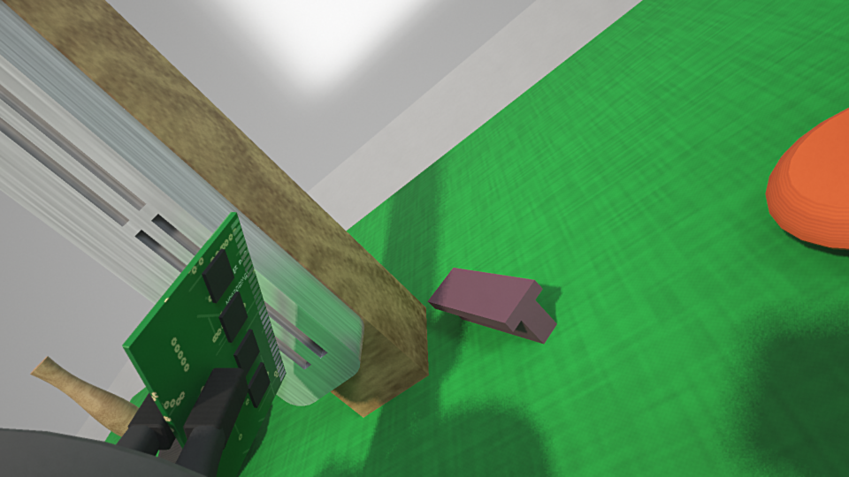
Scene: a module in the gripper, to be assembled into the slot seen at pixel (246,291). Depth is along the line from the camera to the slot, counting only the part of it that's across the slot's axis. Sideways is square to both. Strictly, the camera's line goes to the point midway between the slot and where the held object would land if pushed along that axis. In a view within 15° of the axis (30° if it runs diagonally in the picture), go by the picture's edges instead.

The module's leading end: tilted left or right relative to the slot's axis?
right

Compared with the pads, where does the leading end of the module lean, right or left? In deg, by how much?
right, 11°

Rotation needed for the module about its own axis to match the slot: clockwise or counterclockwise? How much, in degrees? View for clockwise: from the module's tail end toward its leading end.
counterclockwise, 39°

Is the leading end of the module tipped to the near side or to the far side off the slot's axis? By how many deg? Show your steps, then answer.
Leading end at (262, 302)
30 mm back along its center line: (208, 391)
If it were straight, that would be at (231, 378)
The difference has a component of 24.6 px to the far side
At about 3.11 px/mm, that's 24.6 / 3.11 = 7.9 mm
Its tail end leans asin(7.9 / 30) = 15° that way, so its leading end points to the near side
So: near side, 15°

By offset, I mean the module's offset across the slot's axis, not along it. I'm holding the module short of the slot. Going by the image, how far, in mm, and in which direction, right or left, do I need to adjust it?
5.5 mm, left

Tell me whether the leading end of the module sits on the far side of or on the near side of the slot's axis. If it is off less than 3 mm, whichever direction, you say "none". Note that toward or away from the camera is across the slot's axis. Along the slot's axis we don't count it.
near side

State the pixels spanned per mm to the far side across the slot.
2.7

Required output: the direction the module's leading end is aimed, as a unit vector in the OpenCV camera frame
[0.20, -0.62, 0.76]

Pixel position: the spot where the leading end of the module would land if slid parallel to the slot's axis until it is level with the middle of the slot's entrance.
(269, 285)
